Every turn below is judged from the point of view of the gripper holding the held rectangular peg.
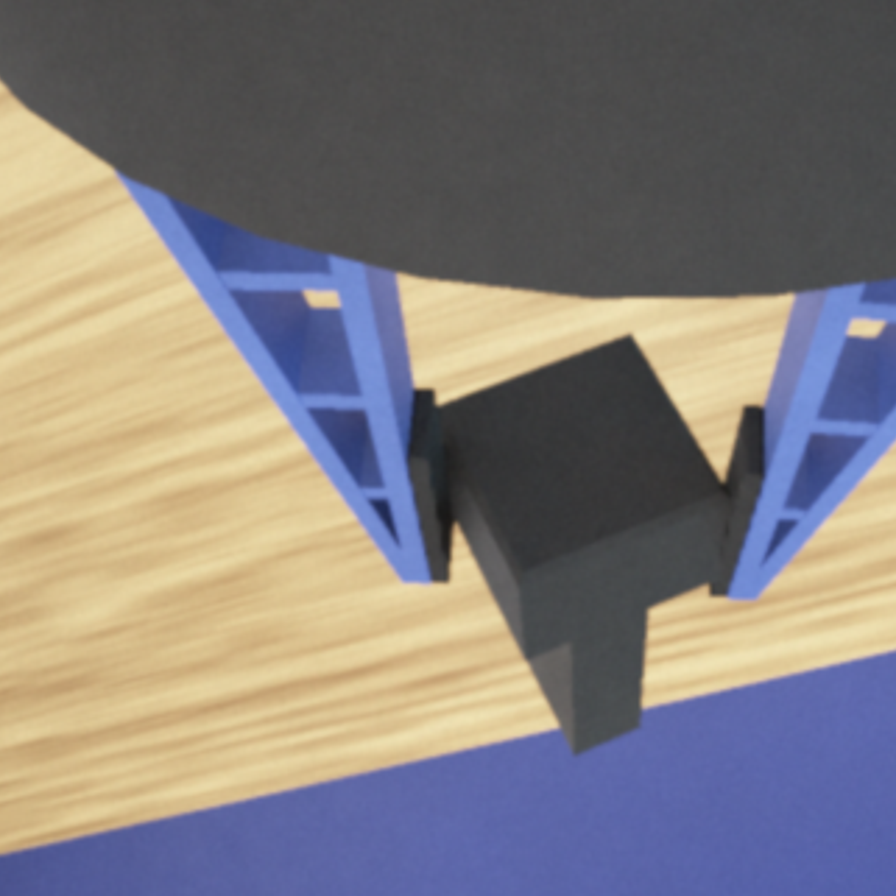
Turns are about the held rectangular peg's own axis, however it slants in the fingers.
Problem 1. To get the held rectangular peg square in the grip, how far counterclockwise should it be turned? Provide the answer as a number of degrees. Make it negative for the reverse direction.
-27
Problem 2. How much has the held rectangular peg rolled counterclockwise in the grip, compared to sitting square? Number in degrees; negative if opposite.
27
